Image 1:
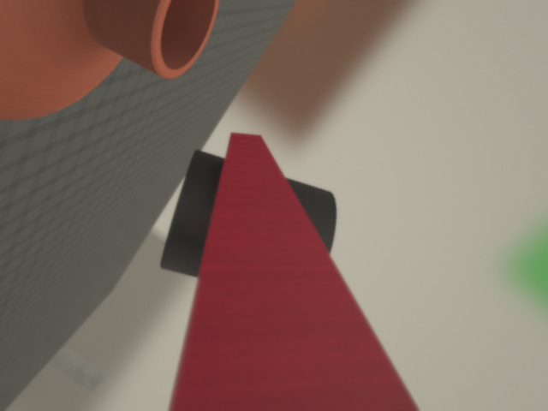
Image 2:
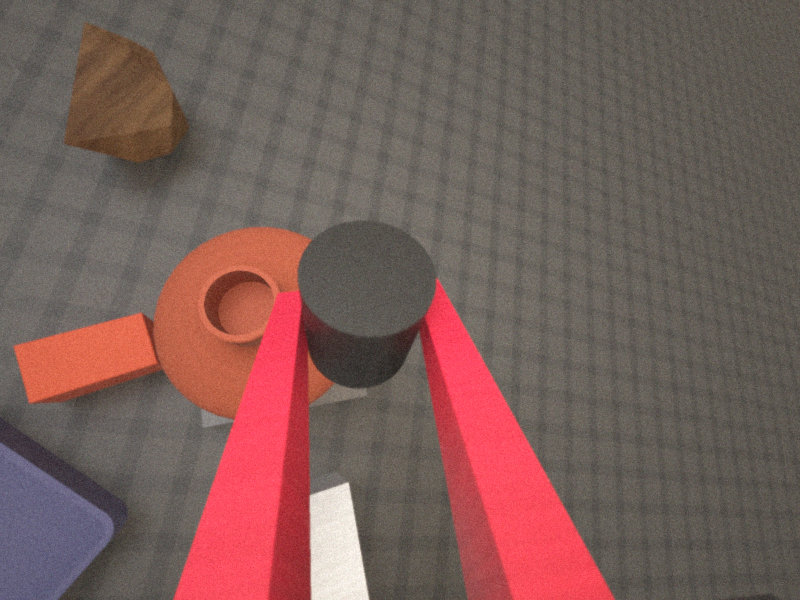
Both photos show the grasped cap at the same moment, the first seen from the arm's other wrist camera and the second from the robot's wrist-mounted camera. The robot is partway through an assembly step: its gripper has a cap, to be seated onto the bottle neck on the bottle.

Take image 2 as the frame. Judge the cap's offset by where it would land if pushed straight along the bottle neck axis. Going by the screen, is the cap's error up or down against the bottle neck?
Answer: The error is down on the screen.
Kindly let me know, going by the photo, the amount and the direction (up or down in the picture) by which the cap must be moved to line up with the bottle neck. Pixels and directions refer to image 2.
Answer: Up, 10.7 mm
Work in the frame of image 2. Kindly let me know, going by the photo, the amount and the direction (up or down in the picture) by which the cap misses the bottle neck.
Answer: Down, 10.7 mm
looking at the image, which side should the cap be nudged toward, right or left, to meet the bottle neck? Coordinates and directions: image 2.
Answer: left
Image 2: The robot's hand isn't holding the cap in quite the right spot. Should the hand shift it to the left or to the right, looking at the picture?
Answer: It should shift it to the left.
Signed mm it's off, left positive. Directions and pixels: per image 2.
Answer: -32.2 mm
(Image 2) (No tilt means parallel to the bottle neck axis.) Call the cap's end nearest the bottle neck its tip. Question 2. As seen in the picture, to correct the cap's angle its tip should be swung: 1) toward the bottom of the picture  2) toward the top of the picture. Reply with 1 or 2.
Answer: 2
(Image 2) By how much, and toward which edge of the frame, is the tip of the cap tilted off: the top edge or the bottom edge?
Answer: 18.2° toward the bottom edge
